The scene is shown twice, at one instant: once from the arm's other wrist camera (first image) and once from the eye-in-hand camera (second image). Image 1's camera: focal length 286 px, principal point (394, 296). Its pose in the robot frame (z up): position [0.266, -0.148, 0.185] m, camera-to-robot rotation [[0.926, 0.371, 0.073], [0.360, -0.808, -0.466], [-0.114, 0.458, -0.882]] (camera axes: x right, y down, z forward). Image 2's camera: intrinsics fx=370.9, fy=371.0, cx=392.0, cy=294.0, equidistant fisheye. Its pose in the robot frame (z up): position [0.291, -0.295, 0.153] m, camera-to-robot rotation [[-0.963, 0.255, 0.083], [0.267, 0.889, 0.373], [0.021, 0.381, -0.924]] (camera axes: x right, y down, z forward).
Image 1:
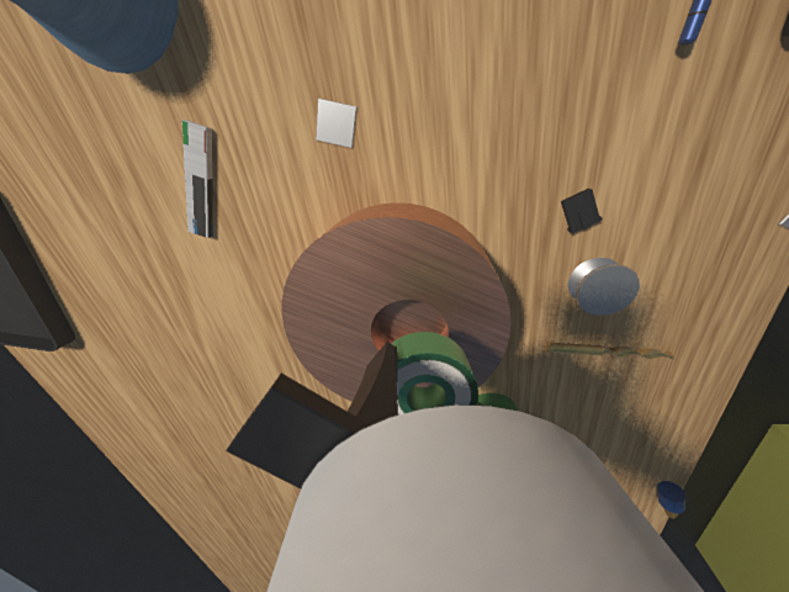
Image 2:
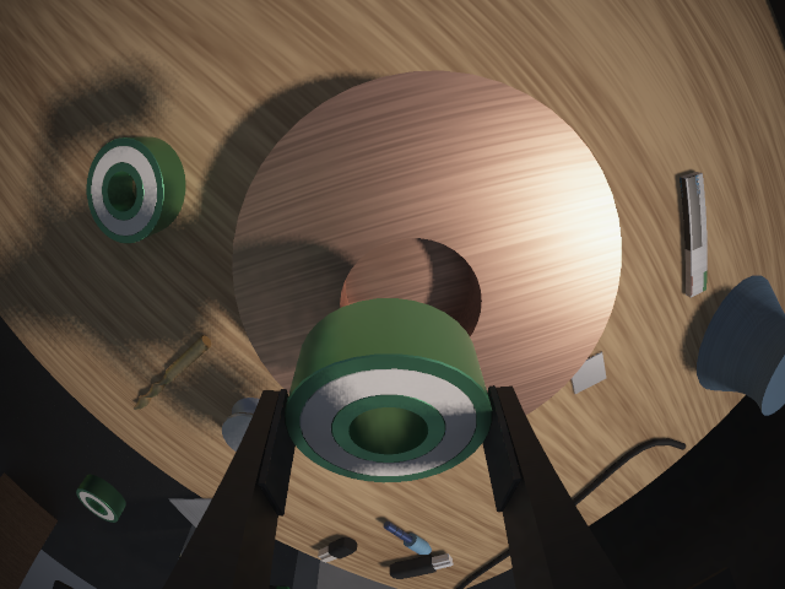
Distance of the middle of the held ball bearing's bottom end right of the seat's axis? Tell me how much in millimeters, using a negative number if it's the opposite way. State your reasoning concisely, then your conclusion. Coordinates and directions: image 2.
Leading end at (387, 373), seat at (411, 308)
Gap along the axis ≈ 31.2 mm
Pushed straight in, it lands at (386, 320)
Its miss has a component of 25.8 px left
Scale that way ≈ 3.02 px/mm
Offset = 25.8 / 3.02 = 8.5 mm
Final answer: -8.5
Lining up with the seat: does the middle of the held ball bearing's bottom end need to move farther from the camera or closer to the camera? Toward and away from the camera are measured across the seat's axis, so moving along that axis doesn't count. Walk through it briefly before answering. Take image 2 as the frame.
Image 2: leading end at (387, 373), seat at (411, 308)
Image 1: leading end at (423, 372), seat at (409, 334)
Let g be the gap along the axis, d the offset away from image 2's camera, and s the offset to the right in image 2
s ≈ -8.5 mm
In image 2 it looks 15.9 mm out along the axis: 0.42 g + 0.9 d + 0.08 s = 15.9
In image 1 it looks 18.4 mm out along the axis: 0.58 g - 0.73 d - 0.38 s = 18.4
Solving: g = 31.1 mm, d = 3.9 mm
Final answer: Closer
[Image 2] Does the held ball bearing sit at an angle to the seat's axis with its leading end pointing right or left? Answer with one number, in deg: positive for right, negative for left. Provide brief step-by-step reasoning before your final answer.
Leading end at (387, 373)
10 mm back along its center line: (388, 402)
If it were straight, that would be at (388, 397)
The difference has a component of 0.8 px left
At about 4.2 px/mm, that's 0.8 / 4.2 = 0.2 mm
Its rear end leans asin(0.2 / 10) = 1° that way, so its leading end points right
Final answer: +1
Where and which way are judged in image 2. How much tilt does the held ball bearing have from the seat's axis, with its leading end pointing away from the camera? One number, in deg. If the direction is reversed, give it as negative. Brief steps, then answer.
Leading end at (387, 373)
10 mm back along its center line: (388, 402)
If it were straight, that would be at (388, 397)
The difference has a component of 5.2 px farther from the camera
At about 3.25 px/mm, that's 5.2 / 3.25 = 1.6 mm
Its rear end leans asin(1.6 / 10) = 9° that way, so its leading end points closer to the camera
Final answer: -9
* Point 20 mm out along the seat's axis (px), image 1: (406, 355)
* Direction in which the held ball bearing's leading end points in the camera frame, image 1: [0.01, -0.35, 0.94]
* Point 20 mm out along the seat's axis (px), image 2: (416, 337)
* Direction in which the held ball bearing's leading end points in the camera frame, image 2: [-0.02, -0.52, 0.85]
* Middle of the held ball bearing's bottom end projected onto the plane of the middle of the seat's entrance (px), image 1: (424, 337)
